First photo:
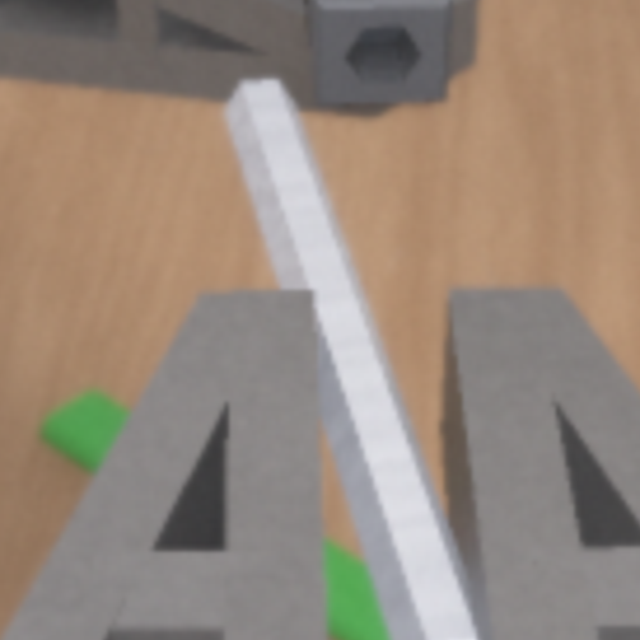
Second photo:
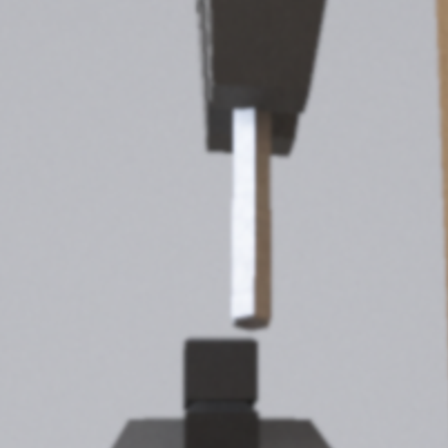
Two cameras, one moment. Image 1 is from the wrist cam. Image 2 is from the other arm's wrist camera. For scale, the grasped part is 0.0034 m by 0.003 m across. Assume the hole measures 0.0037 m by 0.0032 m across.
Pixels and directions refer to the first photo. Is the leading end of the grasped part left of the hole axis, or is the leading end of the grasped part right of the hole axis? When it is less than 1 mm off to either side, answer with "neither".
Left

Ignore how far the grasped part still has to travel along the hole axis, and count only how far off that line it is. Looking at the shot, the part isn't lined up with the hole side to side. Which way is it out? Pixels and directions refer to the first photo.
Left

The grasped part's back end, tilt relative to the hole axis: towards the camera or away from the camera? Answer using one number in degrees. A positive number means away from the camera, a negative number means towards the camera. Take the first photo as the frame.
3

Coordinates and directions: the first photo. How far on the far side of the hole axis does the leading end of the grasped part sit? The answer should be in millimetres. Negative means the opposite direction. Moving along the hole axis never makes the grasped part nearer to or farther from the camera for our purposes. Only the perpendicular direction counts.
2

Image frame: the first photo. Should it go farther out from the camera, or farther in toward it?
Farther in toward the camera, 2 mm.

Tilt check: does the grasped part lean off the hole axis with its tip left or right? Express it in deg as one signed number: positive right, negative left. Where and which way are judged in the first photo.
-9
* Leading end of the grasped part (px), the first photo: (258, 104)
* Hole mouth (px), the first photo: (383, 56)
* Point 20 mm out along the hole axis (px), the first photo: (421, 313)
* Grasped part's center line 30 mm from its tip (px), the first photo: (409, 547)
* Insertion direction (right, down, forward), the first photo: [-0.02, -0.58, 0.81]
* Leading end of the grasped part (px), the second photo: (251, 324)
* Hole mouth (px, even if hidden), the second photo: (218, 345)
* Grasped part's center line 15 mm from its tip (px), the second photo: (252, 158)
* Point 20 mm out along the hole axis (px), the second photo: (217, 122)
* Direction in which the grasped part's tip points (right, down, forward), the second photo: [-0.03, 0.95, -0.32]
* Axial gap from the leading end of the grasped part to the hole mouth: 0 mm
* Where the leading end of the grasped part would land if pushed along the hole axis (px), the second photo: (251, 329)
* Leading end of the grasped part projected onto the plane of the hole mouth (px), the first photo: (258, 100)

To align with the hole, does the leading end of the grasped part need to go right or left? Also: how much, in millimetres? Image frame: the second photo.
Left, 3 mm
